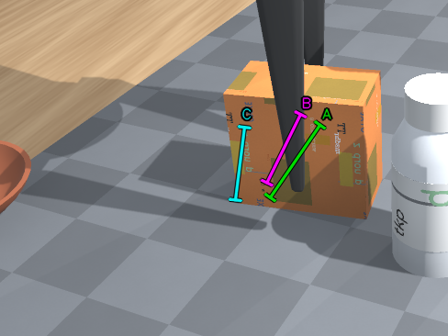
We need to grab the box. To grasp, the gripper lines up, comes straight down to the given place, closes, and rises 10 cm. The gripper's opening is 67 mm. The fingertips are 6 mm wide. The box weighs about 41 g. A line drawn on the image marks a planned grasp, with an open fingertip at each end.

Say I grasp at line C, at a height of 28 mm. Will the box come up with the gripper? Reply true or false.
false
